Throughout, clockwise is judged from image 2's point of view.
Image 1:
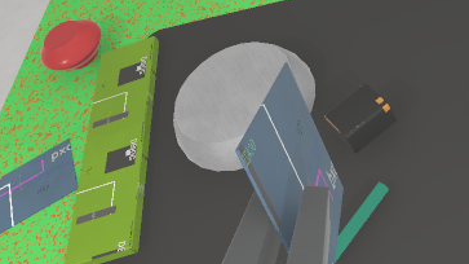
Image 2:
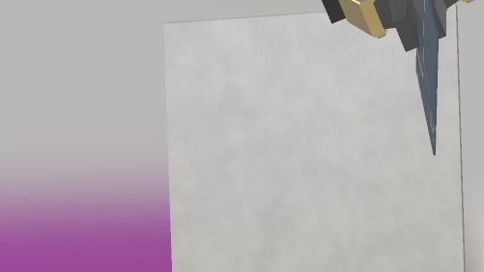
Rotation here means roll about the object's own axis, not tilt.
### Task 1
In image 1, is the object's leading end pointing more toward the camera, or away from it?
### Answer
away

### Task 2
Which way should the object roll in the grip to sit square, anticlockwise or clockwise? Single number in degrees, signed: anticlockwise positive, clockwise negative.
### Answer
22

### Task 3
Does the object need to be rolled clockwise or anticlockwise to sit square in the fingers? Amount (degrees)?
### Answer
22° anticlockwise
